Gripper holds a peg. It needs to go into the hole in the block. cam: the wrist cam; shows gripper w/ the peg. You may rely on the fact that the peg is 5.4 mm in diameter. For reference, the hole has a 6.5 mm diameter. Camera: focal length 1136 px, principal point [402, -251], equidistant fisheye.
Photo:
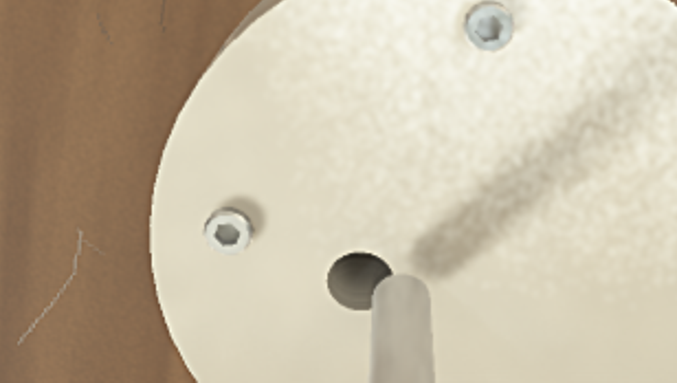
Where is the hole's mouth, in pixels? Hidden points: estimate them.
[360, 281]

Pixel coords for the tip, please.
[401, 299]

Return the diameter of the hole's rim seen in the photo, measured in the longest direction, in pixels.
67

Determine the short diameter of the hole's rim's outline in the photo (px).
58

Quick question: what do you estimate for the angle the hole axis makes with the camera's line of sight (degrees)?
25

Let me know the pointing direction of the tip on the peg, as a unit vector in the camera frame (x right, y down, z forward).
[0.00, 0.03, 1.00]

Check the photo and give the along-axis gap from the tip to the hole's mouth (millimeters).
3.3

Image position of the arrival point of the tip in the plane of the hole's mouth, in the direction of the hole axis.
[401, 284]

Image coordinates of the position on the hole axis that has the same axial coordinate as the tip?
[359, 296]

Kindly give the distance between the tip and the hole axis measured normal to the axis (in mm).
4.0
